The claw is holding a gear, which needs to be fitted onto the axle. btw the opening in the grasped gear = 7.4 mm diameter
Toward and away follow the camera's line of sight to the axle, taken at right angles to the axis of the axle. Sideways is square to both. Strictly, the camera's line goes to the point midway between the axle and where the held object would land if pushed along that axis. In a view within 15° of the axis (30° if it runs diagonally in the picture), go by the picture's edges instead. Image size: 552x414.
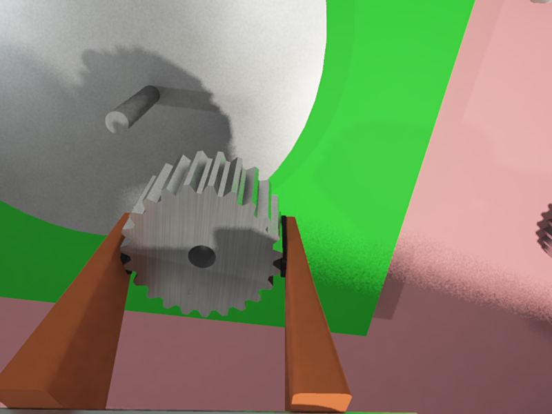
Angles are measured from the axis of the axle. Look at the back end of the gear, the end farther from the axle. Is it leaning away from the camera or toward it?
Away
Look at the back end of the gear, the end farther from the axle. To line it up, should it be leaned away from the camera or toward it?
Toward it
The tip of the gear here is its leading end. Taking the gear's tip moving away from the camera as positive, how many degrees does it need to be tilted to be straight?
2°
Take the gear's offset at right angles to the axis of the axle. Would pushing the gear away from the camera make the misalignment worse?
Yes
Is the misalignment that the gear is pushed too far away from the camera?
Yes
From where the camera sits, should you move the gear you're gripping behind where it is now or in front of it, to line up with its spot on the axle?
In front
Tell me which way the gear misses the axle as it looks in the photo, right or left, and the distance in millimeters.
Right, 38.4 millimeters
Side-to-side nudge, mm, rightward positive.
-38.4 mm
